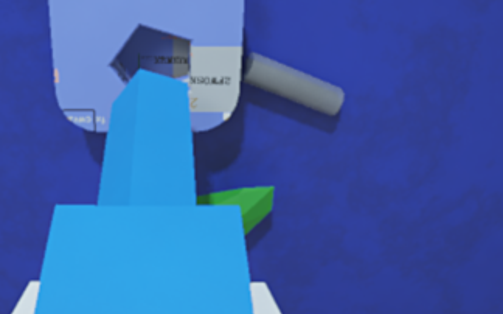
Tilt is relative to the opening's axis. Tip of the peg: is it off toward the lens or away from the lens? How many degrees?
Toward the lens, 9°
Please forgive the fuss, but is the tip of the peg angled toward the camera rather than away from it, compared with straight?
Yes
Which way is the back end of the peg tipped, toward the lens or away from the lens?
Away from the lens
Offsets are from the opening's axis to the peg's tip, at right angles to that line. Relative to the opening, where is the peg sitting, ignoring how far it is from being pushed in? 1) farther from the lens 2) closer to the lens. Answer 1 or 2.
1
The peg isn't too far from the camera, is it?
Yes, it is.
